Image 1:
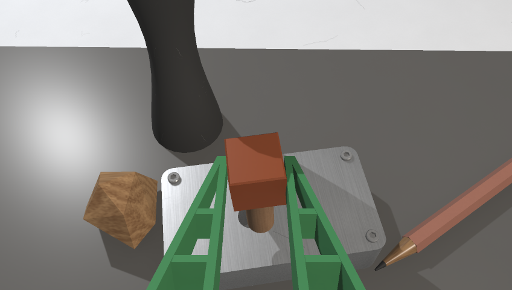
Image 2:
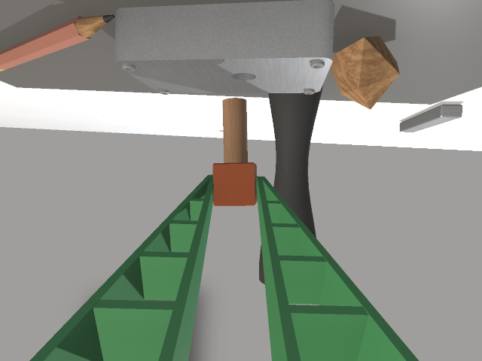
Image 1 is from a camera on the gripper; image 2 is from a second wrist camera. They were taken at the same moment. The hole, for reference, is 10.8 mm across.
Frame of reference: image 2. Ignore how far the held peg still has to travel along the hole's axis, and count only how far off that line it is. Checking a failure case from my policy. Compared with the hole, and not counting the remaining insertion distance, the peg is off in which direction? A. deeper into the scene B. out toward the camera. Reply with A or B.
B
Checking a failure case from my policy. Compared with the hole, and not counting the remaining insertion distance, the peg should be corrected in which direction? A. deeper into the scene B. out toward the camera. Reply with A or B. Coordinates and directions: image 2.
A
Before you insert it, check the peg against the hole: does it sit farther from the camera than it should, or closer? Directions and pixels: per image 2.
Closer
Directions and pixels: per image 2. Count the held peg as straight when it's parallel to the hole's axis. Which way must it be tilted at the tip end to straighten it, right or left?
right
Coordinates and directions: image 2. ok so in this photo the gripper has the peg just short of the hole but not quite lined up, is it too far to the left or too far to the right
too far to the left
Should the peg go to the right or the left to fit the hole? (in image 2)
It should go to the right.
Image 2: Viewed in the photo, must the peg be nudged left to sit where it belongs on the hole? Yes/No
No
